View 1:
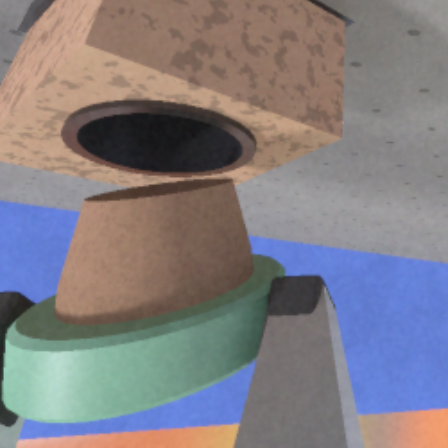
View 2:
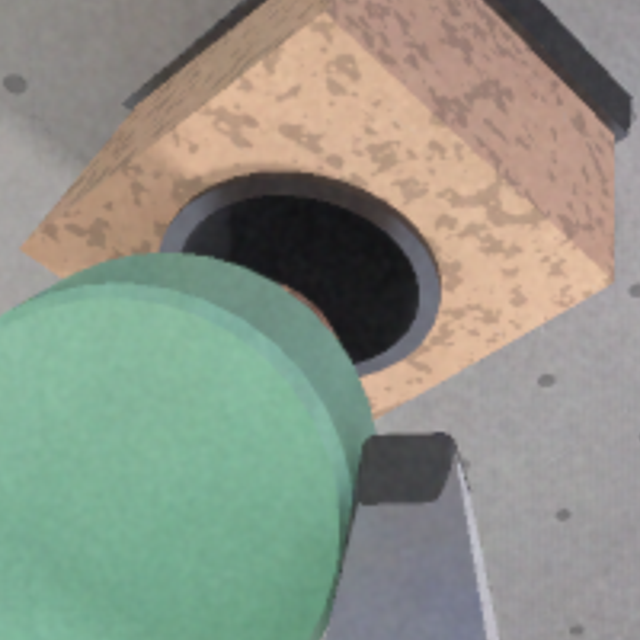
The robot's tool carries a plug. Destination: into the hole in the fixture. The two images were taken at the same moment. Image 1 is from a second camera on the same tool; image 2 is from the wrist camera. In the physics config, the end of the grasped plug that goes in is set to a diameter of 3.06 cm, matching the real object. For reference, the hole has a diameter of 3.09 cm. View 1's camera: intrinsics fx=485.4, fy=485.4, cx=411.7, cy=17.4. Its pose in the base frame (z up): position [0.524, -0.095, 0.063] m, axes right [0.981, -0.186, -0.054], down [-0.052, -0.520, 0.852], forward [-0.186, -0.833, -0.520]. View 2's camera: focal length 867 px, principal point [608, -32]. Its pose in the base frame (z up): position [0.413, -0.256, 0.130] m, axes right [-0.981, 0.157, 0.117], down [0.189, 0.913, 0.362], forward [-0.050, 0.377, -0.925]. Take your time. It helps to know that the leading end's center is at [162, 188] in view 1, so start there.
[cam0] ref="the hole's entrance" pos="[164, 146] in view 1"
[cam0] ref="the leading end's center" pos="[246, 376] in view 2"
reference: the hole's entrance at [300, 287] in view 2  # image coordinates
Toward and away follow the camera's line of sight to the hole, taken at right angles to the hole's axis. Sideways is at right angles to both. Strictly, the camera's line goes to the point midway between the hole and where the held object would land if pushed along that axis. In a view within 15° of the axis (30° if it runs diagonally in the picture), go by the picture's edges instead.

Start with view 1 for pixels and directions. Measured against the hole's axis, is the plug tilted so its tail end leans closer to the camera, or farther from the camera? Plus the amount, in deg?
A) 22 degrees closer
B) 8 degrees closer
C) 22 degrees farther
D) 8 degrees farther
C
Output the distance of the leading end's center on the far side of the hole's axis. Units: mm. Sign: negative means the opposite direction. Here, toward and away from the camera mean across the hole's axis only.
-5.6
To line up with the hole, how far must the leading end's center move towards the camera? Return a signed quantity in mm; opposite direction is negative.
-5.6
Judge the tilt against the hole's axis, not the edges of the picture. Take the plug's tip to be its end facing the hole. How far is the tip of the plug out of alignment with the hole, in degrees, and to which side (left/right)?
13 degrees, left
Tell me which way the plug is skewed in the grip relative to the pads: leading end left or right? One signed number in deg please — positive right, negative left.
-2
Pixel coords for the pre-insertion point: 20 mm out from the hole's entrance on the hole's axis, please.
[136, 253]
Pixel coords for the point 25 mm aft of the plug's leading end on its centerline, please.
[161, 337]
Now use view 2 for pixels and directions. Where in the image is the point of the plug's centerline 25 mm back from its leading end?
[127, 508]
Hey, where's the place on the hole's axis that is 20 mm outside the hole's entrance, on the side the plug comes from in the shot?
[242, 430]
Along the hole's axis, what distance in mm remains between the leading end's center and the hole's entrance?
10.1 mm
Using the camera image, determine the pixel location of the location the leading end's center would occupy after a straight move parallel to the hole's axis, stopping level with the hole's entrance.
[274, 310]
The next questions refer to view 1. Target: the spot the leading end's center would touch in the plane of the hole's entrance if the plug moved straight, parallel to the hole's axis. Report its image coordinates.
[175, 137]
